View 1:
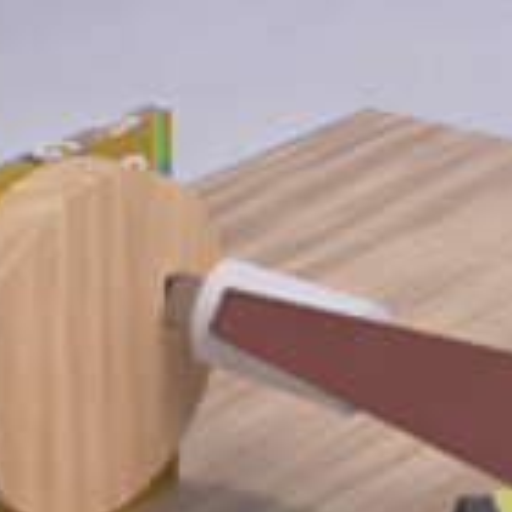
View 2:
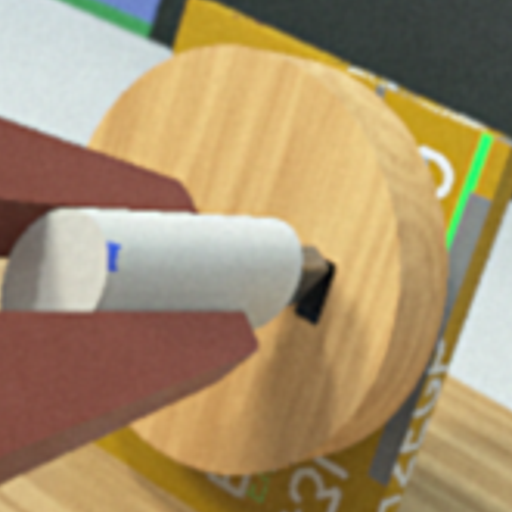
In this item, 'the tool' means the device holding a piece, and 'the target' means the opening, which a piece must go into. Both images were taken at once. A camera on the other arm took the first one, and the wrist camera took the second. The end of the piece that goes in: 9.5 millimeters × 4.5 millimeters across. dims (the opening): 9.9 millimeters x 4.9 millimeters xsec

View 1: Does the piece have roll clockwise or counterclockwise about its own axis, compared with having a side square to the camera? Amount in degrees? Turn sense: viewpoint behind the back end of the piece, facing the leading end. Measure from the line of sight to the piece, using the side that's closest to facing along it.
Hard to tell from this view: probably between 19° clockwise and 9° counterclockwise. I'd look again from closer, or from another side.
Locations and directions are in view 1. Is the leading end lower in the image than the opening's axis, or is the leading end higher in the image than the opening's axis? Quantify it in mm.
0.5 mm higher
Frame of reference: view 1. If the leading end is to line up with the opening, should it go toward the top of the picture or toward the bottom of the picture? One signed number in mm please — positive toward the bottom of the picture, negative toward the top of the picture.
0.5
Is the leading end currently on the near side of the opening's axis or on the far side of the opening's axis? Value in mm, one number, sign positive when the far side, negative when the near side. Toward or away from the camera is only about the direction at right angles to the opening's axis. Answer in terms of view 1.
-2.1
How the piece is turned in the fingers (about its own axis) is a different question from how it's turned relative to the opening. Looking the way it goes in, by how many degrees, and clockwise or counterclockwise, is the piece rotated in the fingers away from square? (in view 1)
It's rotated 6° counterclockwise away from square.
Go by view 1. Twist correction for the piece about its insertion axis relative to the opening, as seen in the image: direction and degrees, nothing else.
counterclockwise 28°
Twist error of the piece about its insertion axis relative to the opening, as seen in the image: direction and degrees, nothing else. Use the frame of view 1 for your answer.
clockwise 28°
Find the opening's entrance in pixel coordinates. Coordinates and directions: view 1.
[173, 298]
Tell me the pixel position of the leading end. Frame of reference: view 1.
[175, 296]
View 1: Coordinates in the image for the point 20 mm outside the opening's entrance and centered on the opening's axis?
[267, 330]
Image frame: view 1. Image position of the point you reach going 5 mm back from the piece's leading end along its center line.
[197, 303]
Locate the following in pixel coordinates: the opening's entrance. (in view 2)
[315, 289]
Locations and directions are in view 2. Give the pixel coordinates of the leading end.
[303, 275]
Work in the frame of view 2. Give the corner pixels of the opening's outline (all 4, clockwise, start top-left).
[313, 251], [338, 265], [317, 327], [292, 313]
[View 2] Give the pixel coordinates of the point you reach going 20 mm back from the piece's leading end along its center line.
[189, 277]
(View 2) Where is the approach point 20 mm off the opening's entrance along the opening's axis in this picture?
[207, 297]
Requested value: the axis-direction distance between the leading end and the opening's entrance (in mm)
1.6
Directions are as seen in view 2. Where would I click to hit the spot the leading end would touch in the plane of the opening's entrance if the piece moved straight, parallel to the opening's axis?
[310, 275]
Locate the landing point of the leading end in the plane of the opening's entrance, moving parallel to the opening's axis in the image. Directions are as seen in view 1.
[168, 293]
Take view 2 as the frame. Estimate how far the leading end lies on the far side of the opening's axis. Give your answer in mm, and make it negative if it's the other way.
0.7
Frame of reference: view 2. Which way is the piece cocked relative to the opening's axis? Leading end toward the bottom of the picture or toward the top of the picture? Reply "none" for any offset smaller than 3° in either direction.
none
